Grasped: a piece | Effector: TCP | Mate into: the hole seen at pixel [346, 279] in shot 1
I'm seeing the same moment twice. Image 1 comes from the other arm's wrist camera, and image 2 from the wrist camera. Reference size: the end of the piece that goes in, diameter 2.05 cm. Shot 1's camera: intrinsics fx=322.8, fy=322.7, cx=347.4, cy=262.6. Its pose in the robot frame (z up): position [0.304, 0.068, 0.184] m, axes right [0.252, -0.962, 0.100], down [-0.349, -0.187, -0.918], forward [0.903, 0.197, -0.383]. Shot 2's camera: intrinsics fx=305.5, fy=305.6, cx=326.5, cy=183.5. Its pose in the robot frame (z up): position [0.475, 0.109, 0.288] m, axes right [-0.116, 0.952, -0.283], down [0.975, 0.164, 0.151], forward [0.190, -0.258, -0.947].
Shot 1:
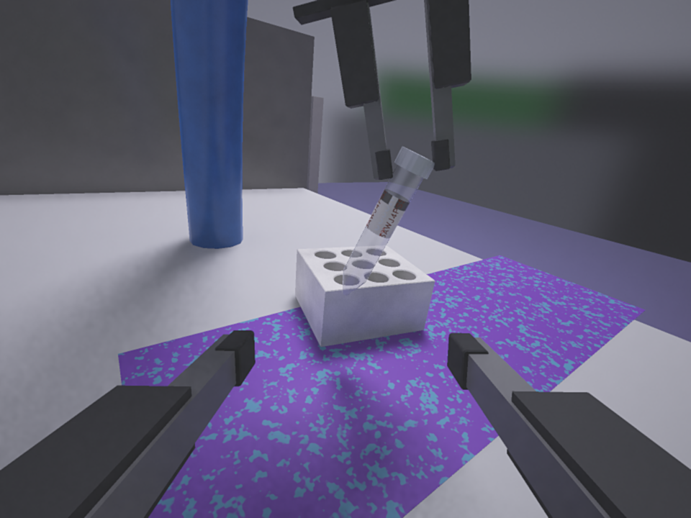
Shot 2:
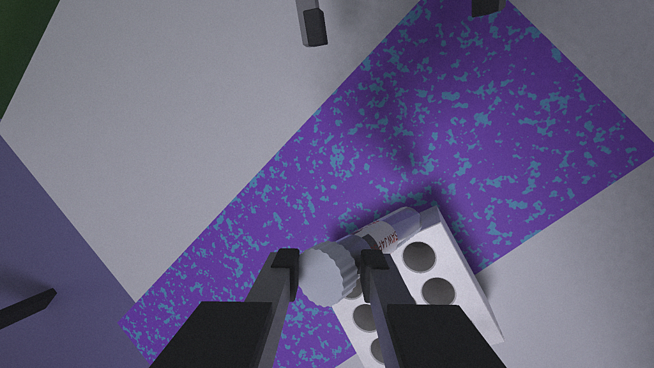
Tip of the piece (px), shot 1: (345, 293)
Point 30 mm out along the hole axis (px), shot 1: (350, 248)
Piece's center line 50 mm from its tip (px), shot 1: (372, 241)
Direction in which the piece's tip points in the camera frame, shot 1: [-0.42, 0.82, 0.38]
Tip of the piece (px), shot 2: (416, 215)
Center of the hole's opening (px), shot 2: (418, 257)
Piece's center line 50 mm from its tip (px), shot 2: (387, 233)
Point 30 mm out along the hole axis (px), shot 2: (419, 274)
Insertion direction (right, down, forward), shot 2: [0.28, -0.15, 0.95]
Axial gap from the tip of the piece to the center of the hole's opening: 2.7 mm
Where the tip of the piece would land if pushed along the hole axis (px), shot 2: (416, 214)
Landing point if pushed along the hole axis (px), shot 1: (344, 296)
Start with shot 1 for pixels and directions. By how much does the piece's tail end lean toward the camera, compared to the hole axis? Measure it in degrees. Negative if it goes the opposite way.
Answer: 1.1
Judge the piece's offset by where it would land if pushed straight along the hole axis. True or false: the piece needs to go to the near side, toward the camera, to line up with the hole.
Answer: False
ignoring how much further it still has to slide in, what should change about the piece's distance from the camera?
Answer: make it farther
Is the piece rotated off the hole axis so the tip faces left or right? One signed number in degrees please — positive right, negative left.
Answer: -19.3
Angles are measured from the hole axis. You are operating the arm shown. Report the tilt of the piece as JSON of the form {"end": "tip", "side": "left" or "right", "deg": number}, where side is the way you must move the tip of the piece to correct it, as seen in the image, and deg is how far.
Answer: {"end": "tip", "side": "right", "deg": 19.3}
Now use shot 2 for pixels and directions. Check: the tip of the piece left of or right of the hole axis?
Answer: Left
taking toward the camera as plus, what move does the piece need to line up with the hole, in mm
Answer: -33.1 mm
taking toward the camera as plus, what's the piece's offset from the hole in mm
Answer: +33.1 mm
